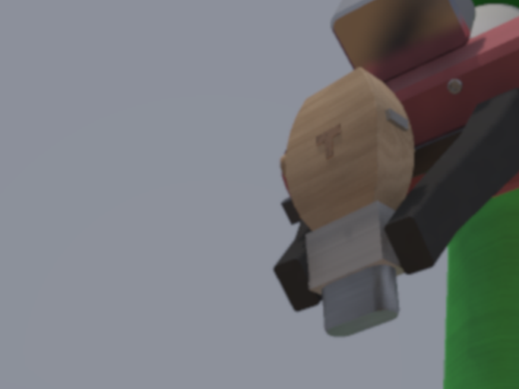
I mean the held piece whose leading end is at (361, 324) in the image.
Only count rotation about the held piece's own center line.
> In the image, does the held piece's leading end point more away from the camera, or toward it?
Toward
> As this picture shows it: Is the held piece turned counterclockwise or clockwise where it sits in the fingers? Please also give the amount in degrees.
Counterclockwise, 9 deg
